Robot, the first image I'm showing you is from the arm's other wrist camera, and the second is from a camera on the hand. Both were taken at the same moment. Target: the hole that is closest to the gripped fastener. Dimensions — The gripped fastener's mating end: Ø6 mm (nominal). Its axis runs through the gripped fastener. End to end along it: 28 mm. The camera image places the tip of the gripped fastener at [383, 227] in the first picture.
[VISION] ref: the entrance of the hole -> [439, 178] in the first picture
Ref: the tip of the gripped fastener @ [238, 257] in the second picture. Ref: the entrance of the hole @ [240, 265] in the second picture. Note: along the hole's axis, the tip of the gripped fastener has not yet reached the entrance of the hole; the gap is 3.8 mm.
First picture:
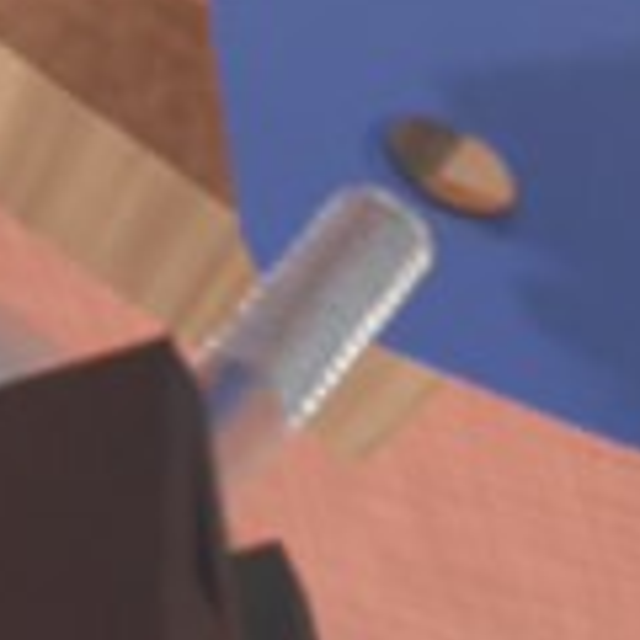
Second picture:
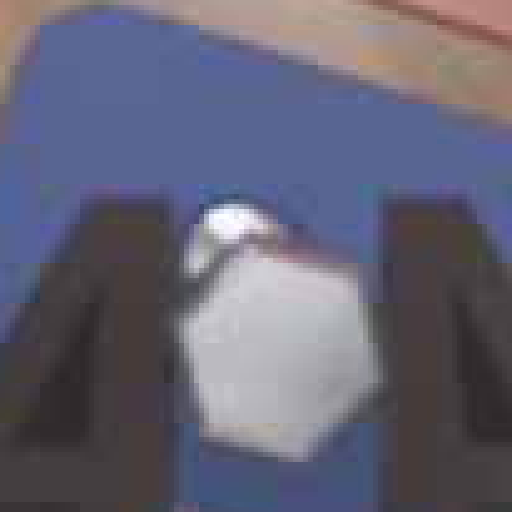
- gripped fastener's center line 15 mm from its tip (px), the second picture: [259, 303]

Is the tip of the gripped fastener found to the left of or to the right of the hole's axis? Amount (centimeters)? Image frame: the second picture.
0.00 cm
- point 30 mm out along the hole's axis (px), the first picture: [124, 636]

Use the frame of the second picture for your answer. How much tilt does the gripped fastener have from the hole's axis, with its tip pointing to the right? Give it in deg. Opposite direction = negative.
-5

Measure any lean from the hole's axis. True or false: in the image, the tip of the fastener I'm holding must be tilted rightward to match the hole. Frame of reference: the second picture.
True
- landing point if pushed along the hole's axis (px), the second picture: [240, 246]
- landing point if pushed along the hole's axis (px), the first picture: [419, 176]

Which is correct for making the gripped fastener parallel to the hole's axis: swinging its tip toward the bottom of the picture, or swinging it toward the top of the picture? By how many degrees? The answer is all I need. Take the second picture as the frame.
up, 1°
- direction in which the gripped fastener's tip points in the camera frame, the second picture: [-0.09, -0.05, 0.99]
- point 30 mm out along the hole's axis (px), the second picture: [229, 381]
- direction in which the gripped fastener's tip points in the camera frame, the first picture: [0.58, -0.62, 0.53]

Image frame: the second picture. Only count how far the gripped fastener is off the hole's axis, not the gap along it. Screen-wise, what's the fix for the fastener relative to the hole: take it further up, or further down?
Take it further down on the screen.

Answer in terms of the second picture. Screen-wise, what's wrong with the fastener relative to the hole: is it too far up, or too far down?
It's too far up on the screen.
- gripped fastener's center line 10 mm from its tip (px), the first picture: [276, 357]

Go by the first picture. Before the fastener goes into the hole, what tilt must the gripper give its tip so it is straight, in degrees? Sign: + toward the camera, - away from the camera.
+3°
